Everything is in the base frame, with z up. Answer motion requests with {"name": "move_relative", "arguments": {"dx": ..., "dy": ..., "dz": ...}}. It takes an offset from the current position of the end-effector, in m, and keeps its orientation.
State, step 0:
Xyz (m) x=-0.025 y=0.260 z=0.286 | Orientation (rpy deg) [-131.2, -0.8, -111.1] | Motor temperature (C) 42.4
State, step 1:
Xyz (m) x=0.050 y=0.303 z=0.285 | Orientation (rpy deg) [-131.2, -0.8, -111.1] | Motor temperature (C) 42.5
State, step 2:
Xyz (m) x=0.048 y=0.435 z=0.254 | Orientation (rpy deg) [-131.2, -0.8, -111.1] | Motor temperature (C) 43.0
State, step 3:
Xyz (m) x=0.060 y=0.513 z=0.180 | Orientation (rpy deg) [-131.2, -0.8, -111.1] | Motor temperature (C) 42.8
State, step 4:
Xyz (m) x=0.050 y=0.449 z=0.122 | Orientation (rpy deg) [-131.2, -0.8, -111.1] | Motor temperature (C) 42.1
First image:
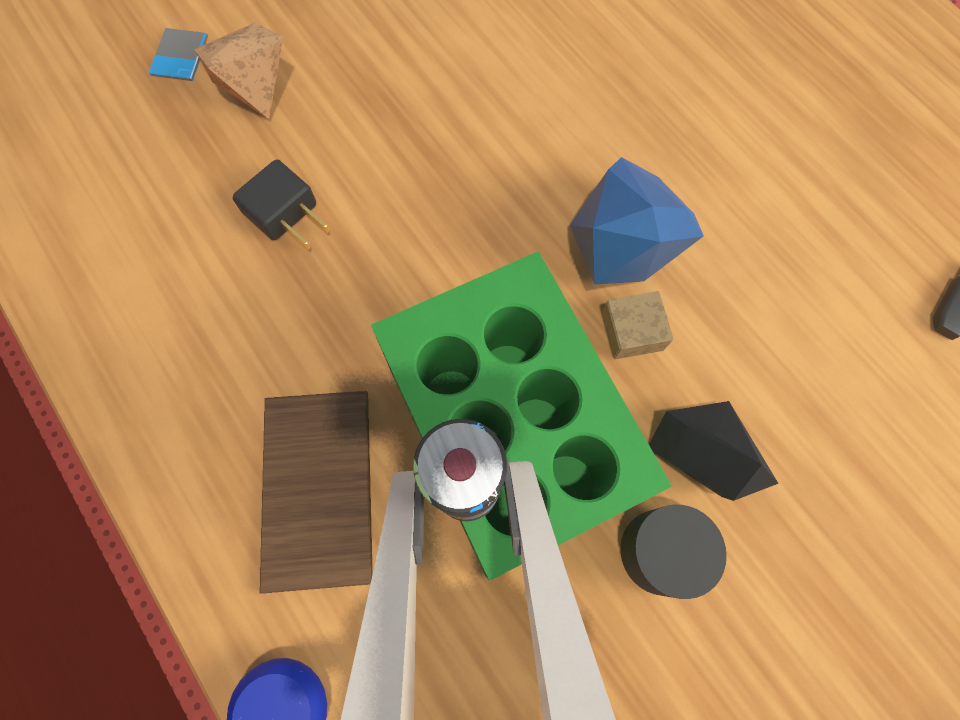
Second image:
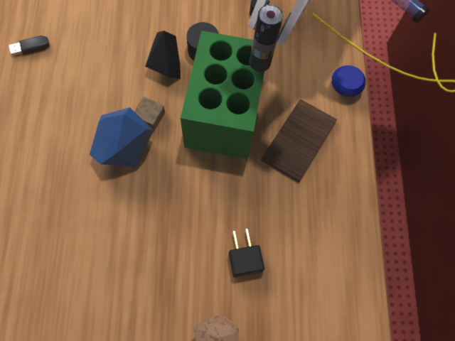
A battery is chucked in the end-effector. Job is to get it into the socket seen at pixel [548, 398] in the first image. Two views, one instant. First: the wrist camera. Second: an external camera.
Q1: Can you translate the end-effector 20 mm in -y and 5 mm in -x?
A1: {"name": "move_relative", "arguments": {"dx": -0.005, "dy": -0.020, "dz": 0.000}}
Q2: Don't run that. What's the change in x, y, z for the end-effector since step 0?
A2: x=0.075 y=0.189 z=-0.164
